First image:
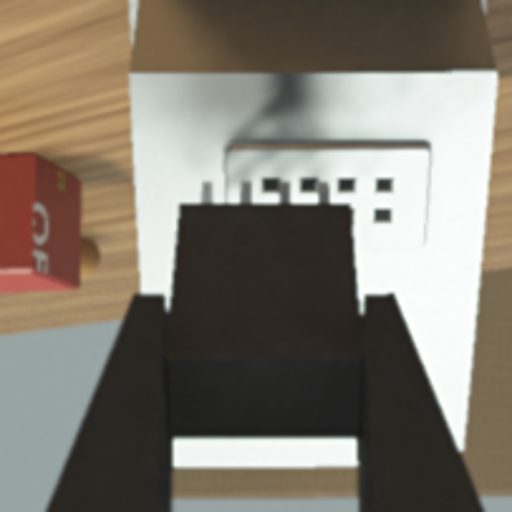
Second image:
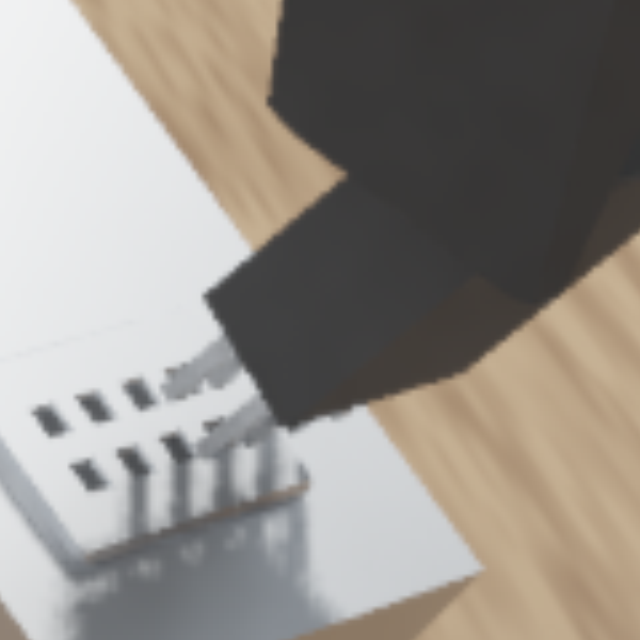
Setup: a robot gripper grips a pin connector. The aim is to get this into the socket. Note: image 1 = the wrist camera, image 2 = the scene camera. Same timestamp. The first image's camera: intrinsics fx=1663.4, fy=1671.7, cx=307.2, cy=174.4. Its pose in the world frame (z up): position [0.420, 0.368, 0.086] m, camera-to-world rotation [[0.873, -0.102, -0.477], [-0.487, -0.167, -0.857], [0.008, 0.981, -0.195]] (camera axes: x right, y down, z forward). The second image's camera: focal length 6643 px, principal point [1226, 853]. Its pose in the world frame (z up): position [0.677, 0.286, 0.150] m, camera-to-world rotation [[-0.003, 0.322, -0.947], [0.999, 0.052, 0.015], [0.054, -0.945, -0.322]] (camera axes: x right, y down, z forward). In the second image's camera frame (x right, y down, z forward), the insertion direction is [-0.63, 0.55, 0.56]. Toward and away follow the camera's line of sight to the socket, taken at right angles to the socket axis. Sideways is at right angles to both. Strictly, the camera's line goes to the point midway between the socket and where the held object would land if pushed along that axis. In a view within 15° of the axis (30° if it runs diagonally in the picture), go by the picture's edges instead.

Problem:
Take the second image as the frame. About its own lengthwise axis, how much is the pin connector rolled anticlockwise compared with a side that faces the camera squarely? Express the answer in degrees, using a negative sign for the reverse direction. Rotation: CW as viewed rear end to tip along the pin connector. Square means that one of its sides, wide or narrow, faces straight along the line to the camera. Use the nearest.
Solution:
-14
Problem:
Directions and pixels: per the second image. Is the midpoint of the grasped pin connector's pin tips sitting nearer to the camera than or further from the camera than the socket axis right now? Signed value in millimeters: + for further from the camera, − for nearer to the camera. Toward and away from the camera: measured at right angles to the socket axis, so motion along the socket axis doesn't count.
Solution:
+4.9
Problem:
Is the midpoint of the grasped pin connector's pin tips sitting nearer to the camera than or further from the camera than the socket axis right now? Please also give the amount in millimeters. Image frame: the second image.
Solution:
4.9 mm further
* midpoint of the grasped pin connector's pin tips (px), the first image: [265, 202]
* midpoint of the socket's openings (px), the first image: [327, 200]
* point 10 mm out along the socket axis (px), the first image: [331, 268]
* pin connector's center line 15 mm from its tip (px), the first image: [265, 293]
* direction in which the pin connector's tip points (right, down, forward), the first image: [-0.02, -0.49, 0.87]
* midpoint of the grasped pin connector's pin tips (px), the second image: [252, 402]
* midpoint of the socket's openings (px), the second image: [138, 427]
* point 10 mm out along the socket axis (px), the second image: [244, 311]
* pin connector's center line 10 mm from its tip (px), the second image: [371, 305]
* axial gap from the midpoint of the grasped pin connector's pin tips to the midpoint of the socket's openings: 2.4 mm
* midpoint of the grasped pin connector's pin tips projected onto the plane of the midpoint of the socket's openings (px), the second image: [227, 429]
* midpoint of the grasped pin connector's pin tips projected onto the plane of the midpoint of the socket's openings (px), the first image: [265, 187]
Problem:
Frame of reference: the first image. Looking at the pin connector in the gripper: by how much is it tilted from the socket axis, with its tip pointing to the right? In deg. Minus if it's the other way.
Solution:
0
